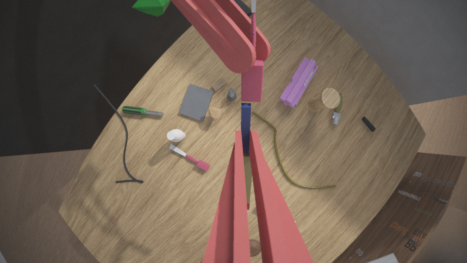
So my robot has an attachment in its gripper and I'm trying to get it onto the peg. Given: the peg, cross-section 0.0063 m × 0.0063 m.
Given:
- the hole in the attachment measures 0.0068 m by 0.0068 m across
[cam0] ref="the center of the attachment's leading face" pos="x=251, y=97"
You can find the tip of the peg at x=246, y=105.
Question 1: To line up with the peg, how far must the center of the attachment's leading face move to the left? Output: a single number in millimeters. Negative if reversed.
3.2

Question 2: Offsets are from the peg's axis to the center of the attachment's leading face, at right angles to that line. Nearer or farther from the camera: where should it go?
nearer

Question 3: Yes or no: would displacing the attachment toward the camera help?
Yes

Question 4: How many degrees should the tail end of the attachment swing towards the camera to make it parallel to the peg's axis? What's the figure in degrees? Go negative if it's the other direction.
-2

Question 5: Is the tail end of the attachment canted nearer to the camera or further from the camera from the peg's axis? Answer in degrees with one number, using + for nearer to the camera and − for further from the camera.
2

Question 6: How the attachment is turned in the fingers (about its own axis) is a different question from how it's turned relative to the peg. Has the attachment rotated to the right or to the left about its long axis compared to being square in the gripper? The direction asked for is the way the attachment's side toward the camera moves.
right
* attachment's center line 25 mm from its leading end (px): x=252, y=60
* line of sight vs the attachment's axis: 64°
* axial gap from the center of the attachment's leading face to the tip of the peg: 2.4 mm
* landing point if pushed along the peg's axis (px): x=251, y=100
